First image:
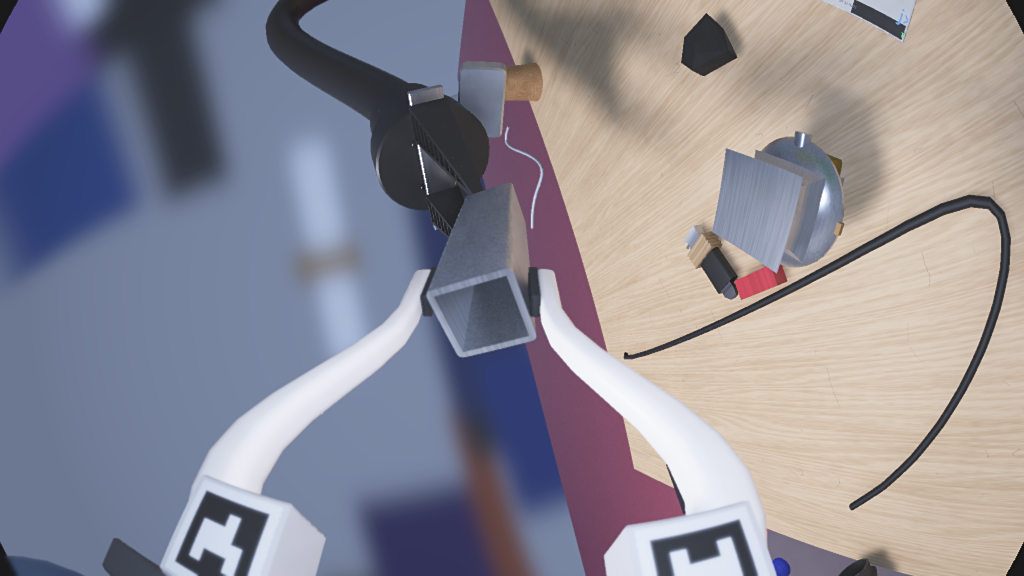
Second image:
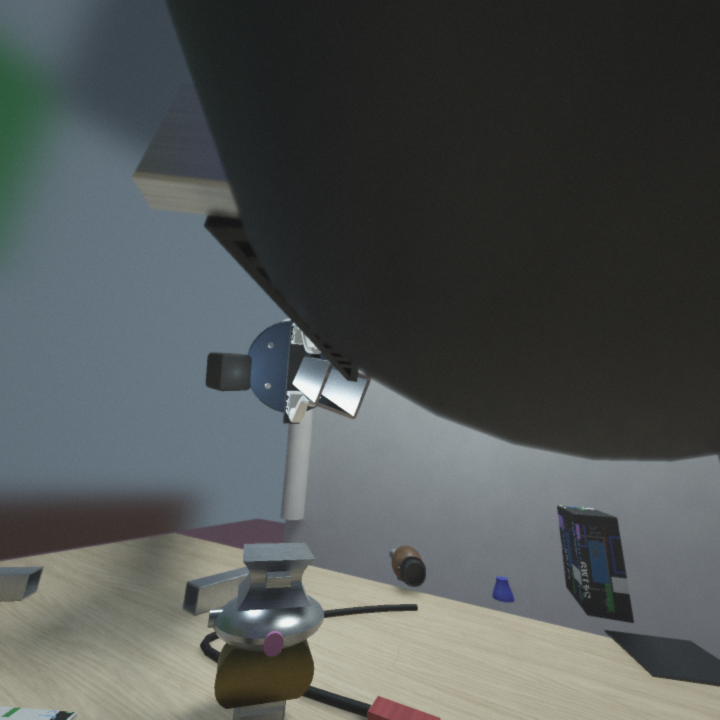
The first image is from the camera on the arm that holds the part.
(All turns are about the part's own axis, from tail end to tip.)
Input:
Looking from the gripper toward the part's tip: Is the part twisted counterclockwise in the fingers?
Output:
yes
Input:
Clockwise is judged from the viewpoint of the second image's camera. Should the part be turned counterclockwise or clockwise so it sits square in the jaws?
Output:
counterclockwise
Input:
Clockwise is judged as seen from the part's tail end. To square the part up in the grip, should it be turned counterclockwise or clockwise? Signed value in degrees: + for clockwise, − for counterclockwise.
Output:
18
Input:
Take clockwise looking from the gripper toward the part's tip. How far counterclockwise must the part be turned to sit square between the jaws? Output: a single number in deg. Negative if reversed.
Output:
-18
